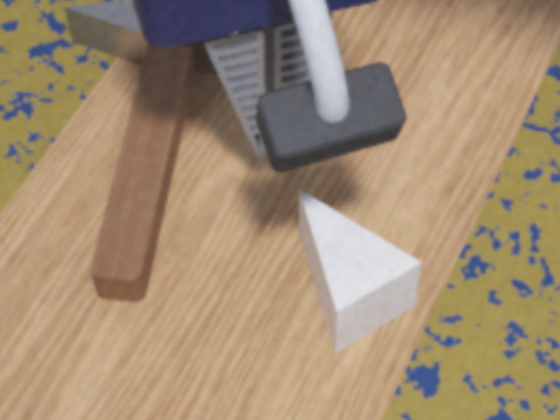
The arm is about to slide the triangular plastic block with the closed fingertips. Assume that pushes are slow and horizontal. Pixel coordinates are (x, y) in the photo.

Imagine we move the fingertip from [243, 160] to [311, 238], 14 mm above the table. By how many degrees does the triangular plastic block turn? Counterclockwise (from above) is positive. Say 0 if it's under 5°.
0
